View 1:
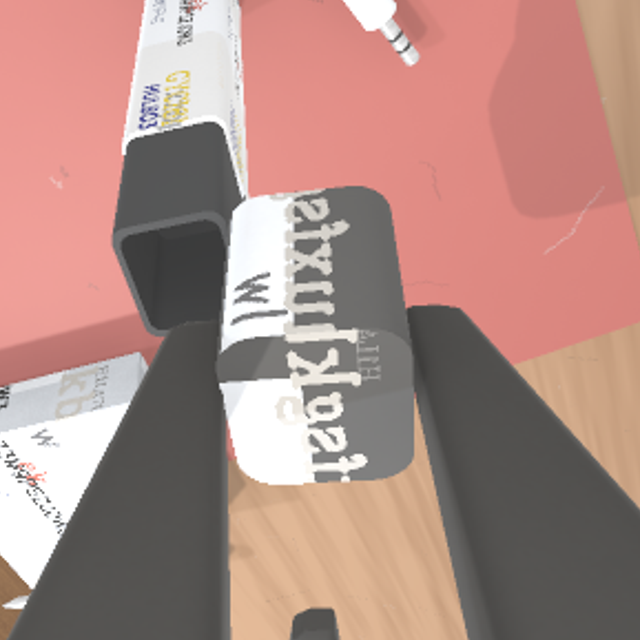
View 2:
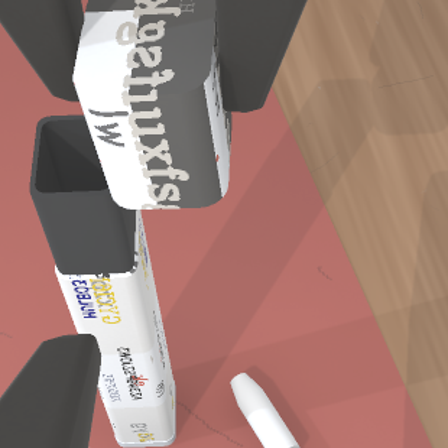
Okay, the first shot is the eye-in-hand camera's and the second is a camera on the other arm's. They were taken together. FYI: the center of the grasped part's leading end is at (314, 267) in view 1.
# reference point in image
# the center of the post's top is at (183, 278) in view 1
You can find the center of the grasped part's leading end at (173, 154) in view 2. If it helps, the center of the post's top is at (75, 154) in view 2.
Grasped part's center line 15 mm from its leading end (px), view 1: (316, 346)
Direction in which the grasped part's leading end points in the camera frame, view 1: [0.08, -0.69, 0.72]
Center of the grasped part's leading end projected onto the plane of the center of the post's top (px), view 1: (313, 263)
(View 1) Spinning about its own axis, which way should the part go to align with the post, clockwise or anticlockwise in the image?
It should go anticlockwise.
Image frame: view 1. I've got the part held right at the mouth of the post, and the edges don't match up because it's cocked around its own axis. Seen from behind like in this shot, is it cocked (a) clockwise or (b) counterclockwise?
a
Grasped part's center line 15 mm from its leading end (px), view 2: (158, 90)
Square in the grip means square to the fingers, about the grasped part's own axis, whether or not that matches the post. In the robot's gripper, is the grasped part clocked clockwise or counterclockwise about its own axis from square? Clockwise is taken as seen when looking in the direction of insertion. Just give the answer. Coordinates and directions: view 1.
Counterclockwise
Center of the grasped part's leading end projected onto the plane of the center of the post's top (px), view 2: (173, 158)
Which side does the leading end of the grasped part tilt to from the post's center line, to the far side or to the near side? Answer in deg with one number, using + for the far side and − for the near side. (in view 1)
-1
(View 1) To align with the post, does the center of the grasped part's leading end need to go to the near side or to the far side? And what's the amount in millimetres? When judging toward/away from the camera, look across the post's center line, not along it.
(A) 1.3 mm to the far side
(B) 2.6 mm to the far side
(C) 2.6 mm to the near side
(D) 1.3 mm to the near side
A
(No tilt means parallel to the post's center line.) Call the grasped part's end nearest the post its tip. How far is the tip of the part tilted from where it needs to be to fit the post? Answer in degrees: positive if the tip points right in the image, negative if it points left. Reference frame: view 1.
+4°
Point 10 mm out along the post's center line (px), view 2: (64, 112)
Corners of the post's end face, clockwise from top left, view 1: (106, 231), (221, 207), (253, 320), (149, 339)
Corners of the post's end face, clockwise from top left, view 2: (37, 116), (120, 112), (116, 195), (28, 198)
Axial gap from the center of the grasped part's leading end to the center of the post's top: 0.8 mm
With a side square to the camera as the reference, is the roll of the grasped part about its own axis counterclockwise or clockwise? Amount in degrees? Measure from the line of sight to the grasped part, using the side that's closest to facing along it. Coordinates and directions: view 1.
4° counterclockwise
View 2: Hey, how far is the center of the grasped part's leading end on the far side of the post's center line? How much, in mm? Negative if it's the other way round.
-4.9
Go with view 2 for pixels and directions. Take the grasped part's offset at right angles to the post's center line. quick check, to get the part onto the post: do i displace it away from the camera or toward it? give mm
away from the camera, 4.9 mm
